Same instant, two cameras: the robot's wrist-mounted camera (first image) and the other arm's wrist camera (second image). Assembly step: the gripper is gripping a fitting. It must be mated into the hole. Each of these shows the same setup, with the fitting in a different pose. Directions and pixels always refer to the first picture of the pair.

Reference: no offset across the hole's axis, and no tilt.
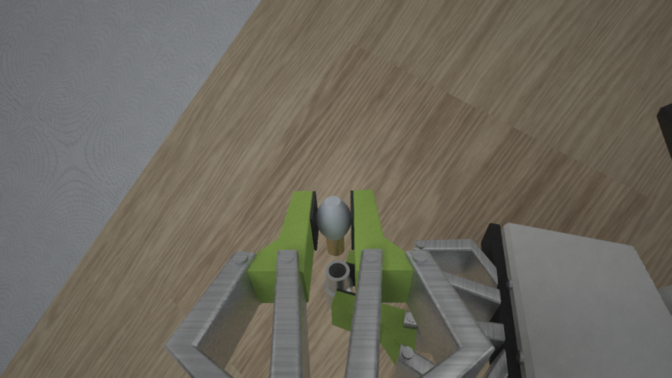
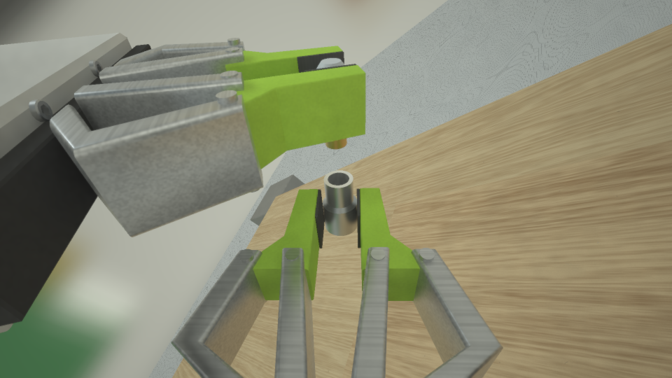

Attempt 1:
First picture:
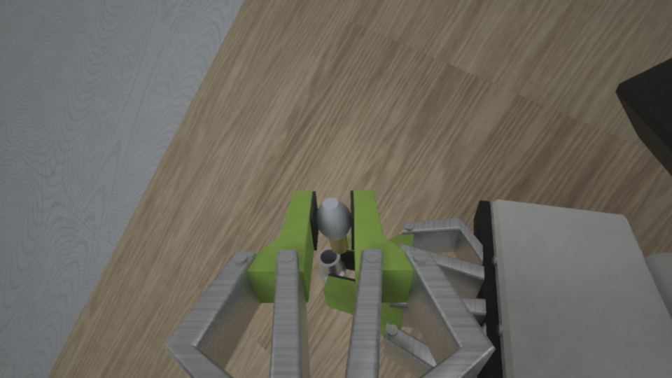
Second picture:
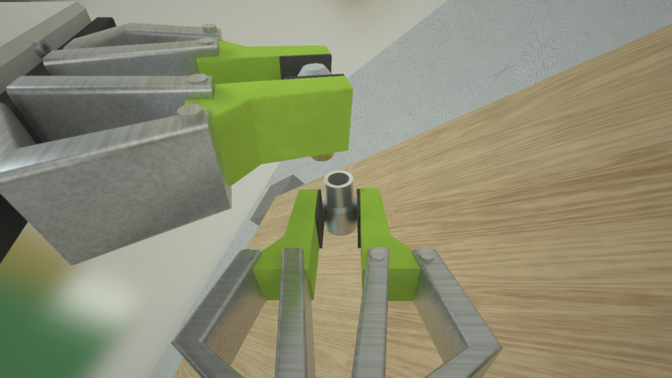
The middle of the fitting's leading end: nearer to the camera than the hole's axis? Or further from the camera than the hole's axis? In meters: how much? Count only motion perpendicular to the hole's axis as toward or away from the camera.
nearer, 0.0086 m
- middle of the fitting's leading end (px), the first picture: (339,247)

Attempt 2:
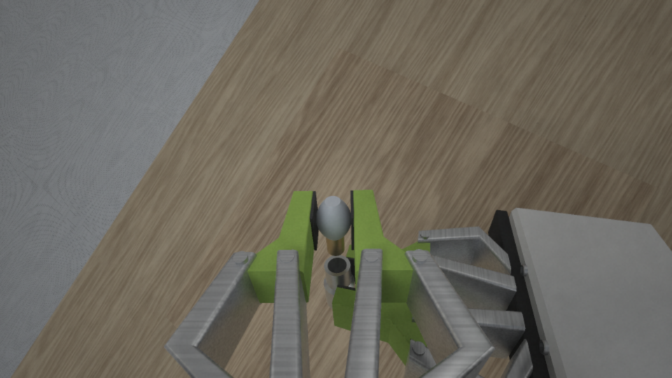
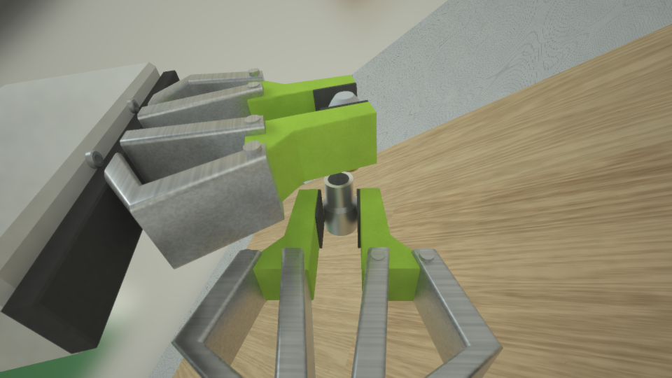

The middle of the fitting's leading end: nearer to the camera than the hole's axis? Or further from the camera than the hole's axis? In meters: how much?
further, 0.0050 m
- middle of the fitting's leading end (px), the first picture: (335,249)

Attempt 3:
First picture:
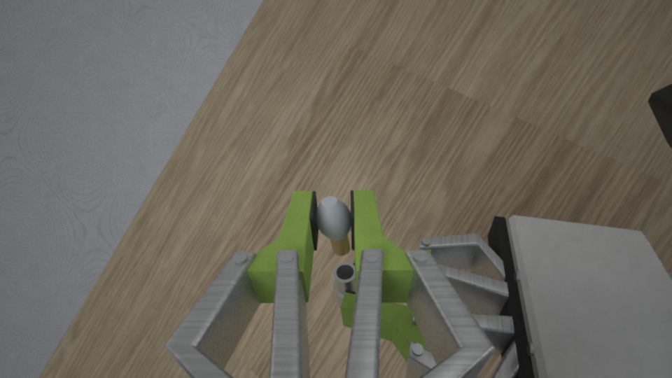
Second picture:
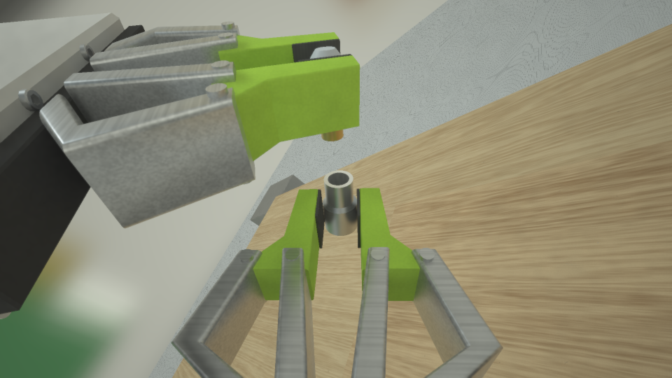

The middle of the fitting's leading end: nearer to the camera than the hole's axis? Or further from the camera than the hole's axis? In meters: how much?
nearer, 0.0013 m
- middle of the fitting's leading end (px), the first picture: (341,249)

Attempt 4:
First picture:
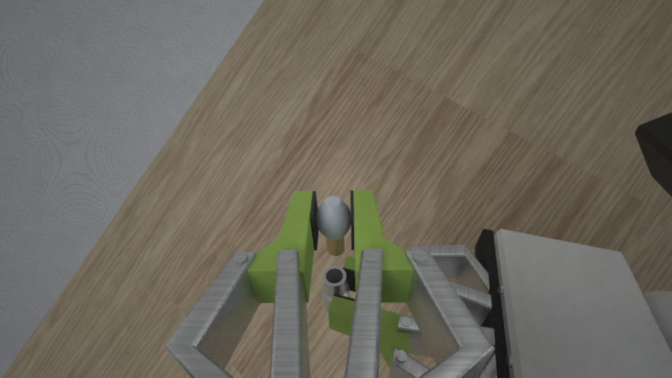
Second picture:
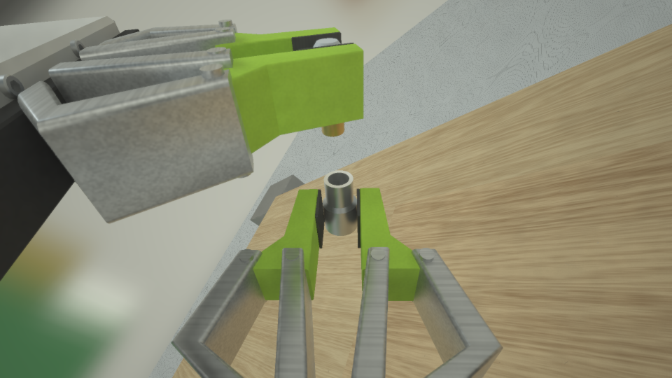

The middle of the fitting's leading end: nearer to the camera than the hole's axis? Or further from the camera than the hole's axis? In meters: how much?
nearer, 0.0013 m
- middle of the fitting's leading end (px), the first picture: (335,249)
